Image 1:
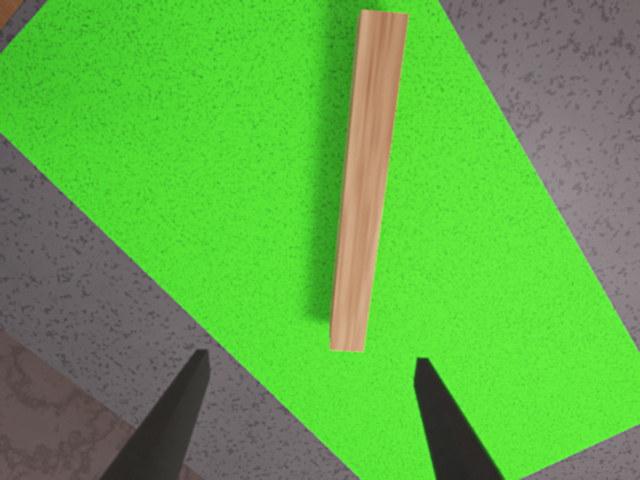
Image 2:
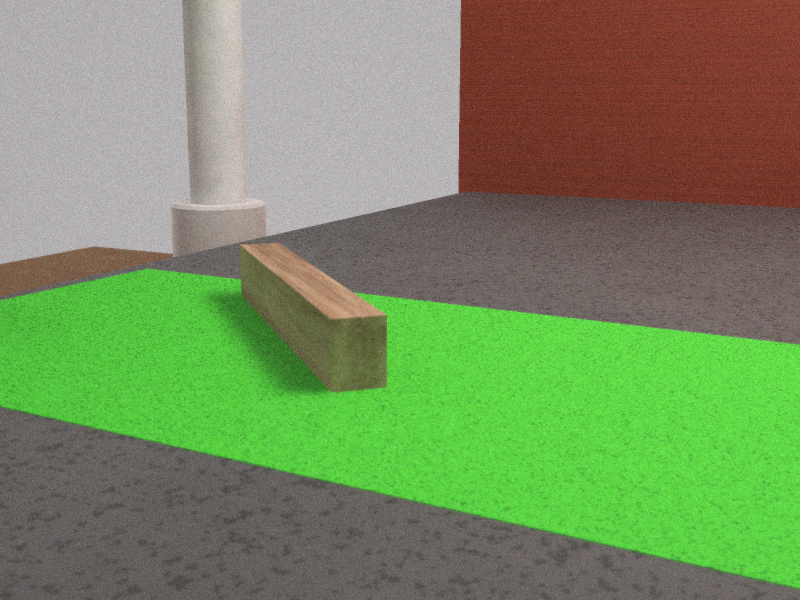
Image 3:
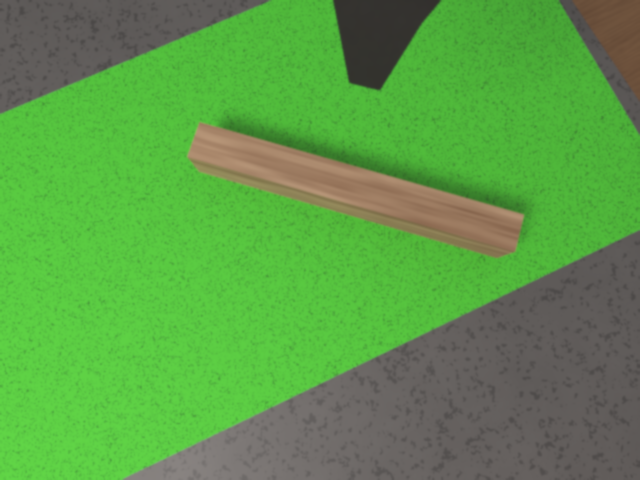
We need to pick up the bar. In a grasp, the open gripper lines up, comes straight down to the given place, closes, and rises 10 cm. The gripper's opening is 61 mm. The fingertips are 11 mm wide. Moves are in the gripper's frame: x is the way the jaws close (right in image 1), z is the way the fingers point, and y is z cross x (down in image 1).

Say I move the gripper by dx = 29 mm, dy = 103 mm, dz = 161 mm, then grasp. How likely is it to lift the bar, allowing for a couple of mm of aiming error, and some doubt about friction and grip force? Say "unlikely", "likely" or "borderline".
likely

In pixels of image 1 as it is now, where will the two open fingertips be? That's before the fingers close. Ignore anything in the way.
[310, 333] and [390, 336]

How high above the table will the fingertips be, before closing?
11 mm

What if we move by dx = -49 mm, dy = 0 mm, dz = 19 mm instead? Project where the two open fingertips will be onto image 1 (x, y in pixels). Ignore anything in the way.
[79, 319] and [258, 326]

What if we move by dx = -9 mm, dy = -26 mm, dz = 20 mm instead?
[193, 254] and [384, 261]

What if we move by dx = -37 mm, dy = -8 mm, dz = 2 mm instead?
[84, 330] and [292, 338]

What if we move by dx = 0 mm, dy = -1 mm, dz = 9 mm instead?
[217, 340] and [408, 347]

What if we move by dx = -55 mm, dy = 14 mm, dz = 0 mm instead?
[35, 393] and [232, 399]

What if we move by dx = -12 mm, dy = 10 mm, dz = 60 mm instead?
[218, 290] and [355, 295]

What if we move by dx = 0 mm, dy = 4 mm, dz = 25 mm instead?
[228, 323] and [398, 329]

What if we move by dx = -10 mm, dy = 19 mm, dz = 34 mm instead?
[209, 342] and [364, 347]
